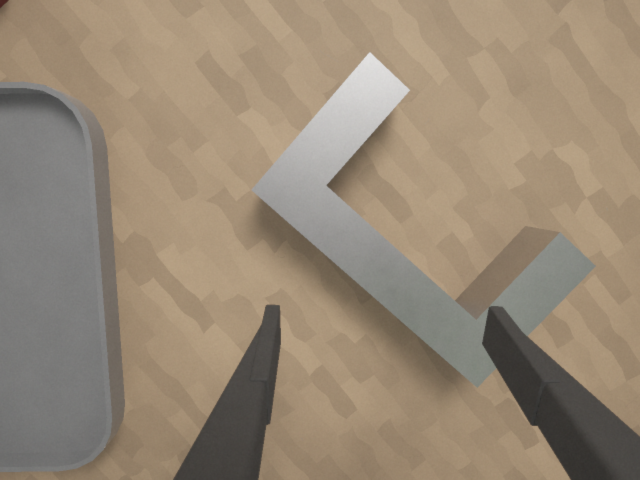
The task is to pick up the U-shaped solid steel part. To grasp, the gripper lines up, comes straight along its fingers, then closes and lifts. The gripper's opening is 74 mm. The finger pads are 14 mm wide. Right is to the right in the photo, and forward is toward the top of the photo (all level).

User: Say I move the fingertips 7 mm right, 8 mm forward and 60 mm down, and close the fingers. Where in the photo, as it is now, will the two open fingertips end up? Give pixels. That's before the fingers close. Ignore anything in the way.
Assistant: [305, 269] and [452, 270]

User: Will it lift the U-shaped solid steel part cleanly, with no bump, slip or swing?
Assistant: No

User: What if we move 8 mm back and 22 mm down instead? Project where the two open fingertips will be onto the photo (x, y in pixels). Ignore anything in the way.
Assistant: [285, 325] and [462, 326]

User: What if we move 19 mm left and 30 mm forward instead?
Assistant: [225, 241] and [435, 243]

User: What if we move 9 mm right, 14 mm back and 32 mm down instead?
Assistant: [307, 332] and [474, 333]

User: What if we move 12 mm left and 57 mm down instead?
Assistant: [265, 286] and [414, 288]

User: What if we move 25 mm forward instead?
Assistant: [281, 257] and [489, 258]

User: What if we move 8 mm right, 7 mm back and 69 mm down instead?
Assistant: [307, 293] and [447, 294]

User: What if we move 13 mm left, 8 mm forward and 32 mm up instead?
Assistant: [224, 334] and [486, 335]

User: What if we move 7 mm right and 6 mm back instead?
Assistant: [299, 341] and [502, 342]
